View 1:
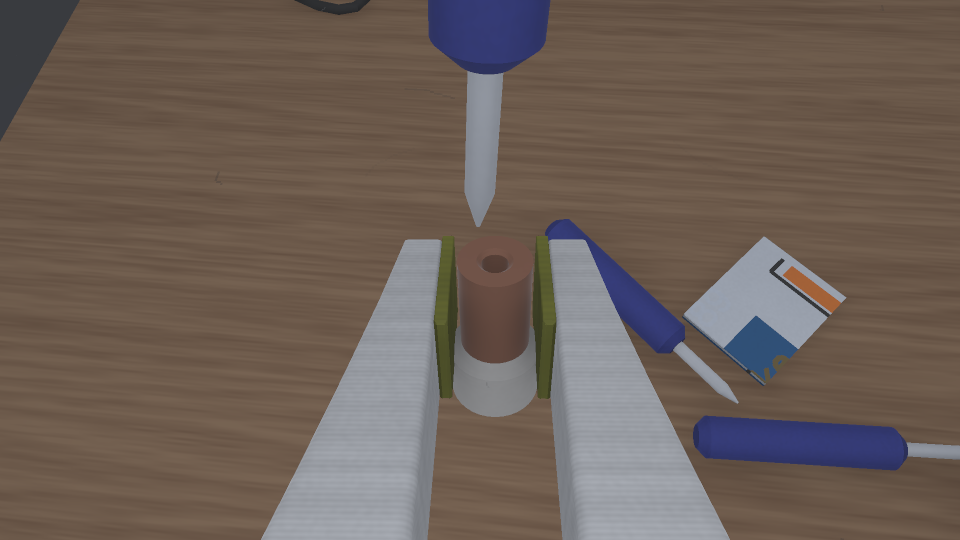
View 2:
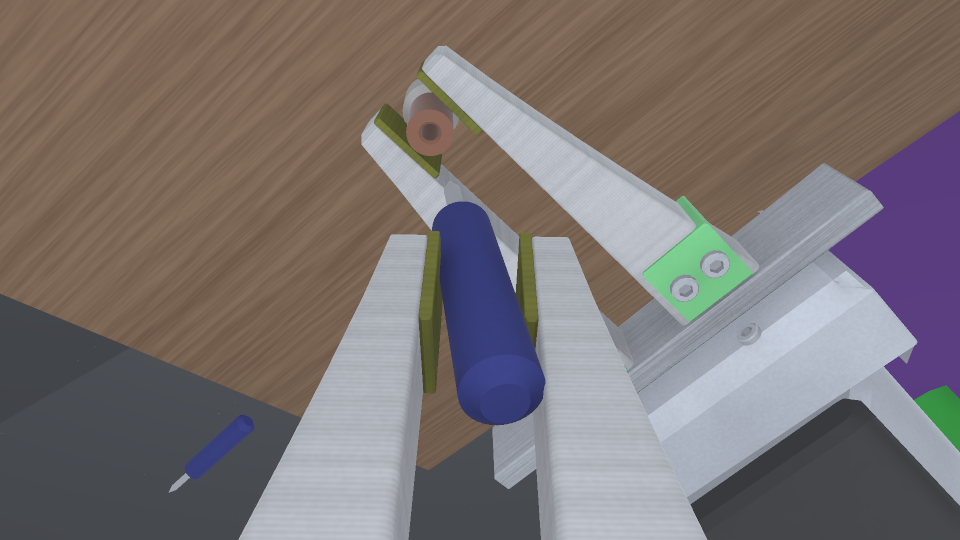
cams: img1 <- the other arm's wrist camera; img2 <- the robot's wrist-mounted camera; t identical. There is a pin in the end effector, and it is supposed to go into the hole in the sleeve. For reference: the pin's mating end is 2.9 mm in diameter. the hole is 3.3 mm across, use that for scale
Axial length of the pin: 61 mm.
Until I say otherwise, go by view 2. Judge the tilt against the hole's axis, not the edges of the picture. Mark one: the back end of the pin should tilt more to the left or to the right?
left

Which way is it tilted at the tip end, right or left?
left

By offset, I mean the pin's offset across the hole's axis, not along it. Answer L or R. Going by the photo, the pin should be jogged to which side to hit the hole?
L

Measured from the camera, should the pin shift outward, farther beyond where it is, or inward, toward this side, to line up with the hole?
Inward

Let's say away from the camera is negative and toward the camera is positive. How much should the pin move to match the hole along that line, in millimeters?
+5.7 mm
